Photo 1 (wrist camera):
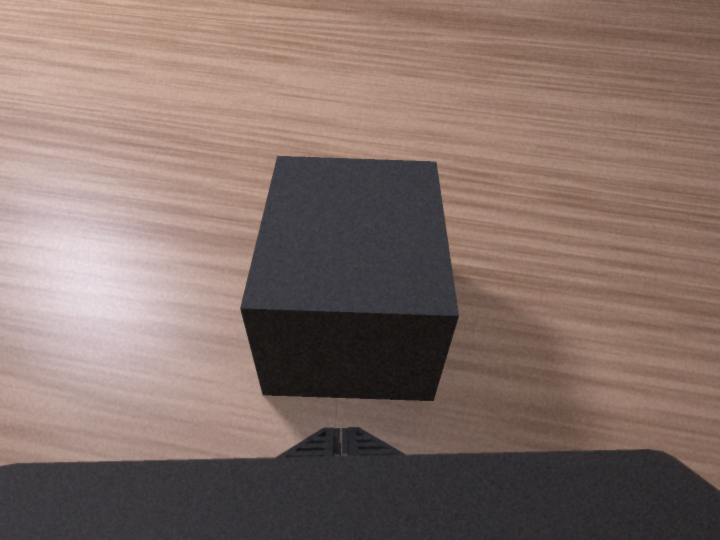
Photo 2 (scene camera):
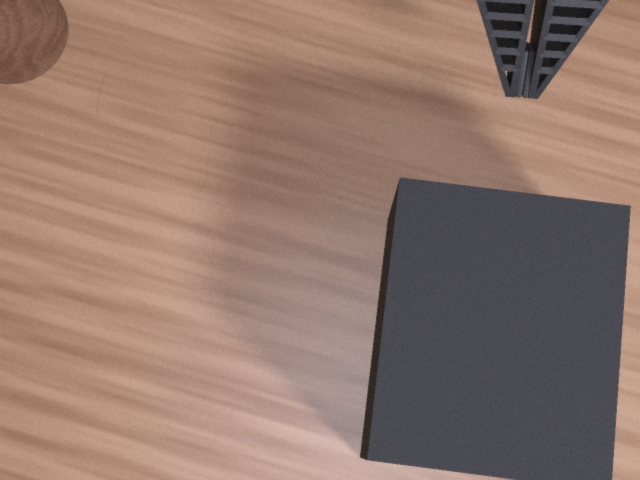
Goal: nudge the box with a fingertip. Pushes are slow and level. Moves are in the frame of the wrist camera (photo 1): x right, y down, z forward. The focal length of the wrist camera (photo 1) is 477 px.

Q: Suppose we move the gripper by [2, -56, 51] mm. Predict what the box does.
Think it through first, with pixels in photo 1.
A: The push goes from [341, 442] to [349, 273].
In photo 1, it goes mostly up.
The center of mass is at [352, 274]. Projected to the push's height, it's at [353, 249].
The push's line passes through the center of mass.
Pushing up, through the center of mass, slides it with almost no turn.
Answer: It slides along with almost no turn.

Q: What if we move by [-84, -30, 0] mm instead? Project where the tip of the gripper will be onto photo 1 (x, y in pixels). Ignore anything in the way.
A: [88, 351]

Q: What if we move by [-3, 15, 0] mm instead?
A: [332, 486]

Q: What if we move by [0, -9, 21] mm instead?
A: [343, 398]

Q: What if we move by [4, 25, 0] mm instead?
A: [353, 518]

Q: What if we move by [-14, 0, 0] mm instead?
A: [298, 442]

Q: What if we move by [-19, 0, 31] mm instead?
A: [296, 414]

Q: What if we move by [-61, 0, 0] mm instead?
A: [156, 441]
